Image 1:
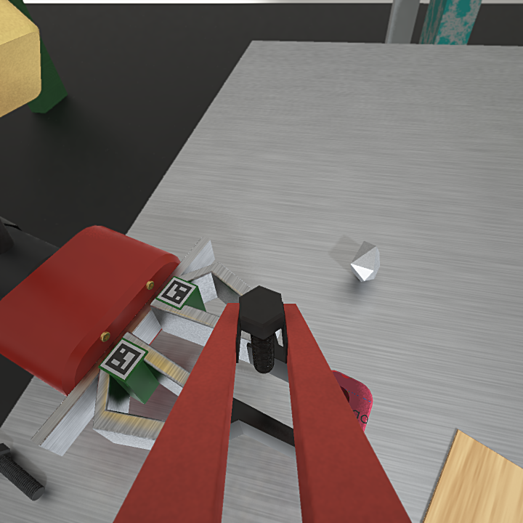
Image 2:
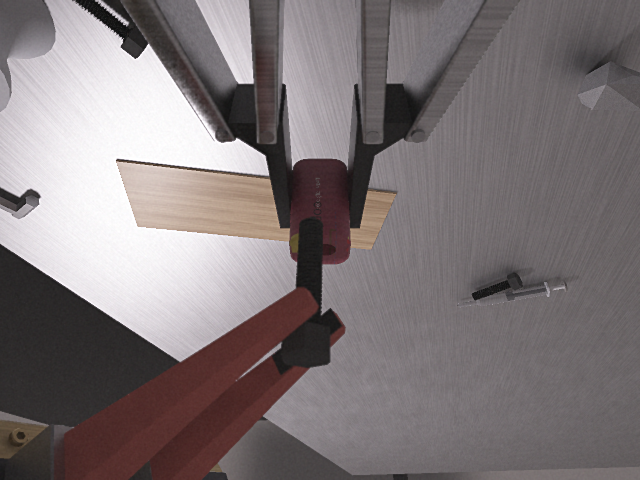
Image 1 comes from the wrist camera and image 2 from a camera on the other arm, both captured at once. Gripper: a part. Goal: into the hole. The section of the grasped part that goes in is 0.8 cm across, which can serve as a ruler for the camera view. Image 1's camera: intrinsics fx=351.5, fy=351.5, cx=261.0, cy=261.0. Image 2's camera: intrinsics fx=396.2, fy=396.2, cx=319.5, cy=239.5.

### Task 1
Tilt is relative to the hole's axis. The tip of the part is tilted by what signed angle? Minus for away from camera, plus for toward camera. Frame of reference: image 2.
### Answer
-2°

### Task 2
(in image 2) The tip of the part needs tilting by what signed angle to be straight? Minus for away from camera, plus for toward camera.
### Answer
+2°

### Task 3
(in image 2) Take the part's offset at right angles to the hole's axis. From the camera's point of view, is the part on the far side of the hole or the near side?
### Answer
The near side

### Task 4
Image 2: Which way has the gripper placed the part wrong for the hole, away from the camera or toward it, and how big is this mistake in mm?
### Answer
Toward the camera, 30 mm.

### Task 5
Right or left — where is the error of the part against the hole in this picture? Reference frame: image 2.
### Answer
Left
